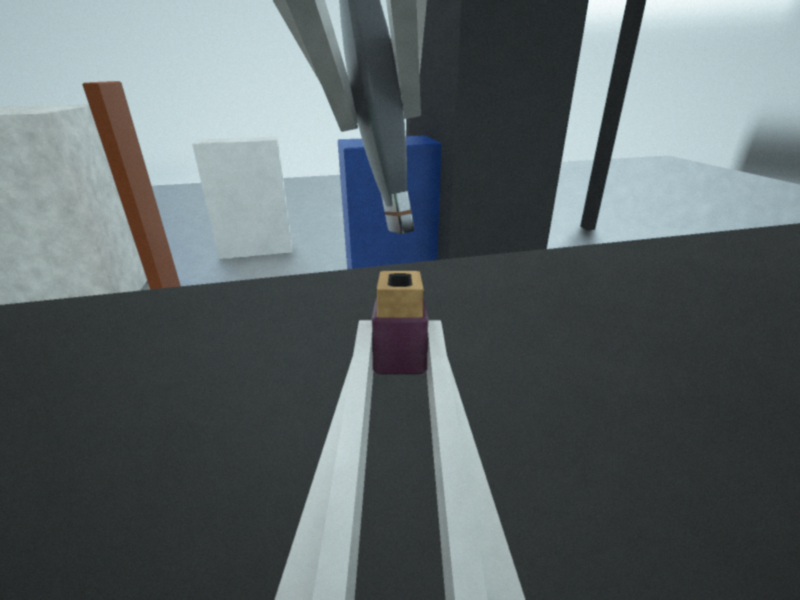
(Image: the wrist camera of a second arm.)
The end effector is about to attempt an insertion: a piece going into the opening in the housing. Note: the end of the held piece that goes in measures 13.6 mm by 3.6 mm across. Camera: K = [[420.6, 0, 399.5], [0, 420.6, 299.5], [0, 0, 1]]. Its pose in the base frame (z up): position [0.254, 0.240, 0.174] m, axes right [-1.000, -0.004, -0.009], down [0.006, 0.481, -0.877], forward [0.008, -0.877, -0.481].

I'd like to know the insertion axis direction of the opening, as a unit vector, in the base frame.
[0.01, 0.22, -0.98]

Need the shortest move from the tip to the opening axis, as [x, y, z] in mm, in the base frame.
[0.3, -7.4, -1.6]

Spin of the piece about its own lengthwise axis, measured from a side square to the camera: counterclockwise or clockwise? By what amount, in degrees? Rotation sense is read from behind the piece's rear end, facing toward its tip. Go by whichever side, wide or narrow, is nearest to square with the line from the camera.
counterclockwise, 15°

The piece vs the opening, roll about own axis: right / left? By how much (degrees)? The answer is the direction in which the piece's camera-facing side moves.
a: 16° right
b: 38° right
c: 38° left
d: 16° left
a

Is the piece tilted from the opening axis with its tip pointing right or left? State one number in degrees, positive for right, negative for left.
11

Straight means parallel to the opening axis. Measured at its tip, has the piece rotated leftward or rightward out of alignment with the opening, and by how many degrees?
Rightward, 11°

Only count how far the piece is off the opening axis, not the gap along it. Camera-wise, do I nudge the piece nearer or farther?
farther

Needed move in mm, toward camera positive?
-7.6 mm

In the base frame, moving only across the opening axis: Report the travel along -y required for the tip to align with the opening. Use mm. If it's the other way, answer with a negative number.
7.4

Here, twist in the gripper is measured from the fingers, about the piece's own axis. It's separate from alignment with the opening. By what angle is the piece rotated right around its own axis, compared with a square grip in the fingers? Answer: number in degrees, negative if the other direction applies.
16
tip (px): (400, 230)
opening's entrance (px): (399, 279)
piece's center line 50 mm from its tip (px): (359, 13)
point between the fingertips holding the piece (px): (378, 109)
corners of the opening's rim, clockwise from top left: (391, 273), (408, 273), (410, 286), (389, 286)
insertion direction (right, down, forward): [0.00, 0.96, 0.28]
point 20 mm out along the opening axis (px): (399, 208)
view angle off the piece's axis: 83°
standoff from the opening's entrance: 14.8 mm
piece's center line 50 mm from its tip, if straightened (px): (401, 8)
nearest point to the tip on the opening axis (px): (399, 227)
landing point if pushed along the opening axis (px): (400, 286)
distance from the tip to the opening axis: 7.6 mm
